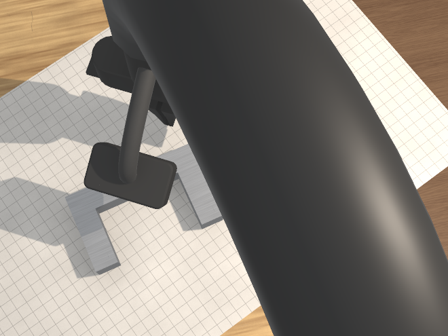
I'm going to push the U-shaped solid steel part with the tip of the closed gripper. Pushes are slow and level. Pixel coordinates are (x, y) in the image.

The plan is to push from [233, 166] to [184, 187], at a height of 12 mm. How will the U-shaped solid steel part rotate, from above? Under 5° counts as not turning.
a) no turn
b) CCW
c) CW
a
